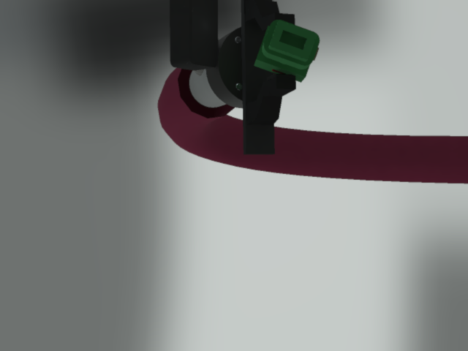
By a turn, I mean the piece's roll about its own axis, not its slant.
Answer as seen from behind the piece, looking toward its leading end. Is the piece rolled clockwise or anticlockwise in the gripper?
Anticlockwise
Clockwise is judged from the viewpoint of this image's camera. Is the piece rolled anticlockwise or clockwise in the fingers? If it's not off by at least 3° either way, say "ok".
Clockwise
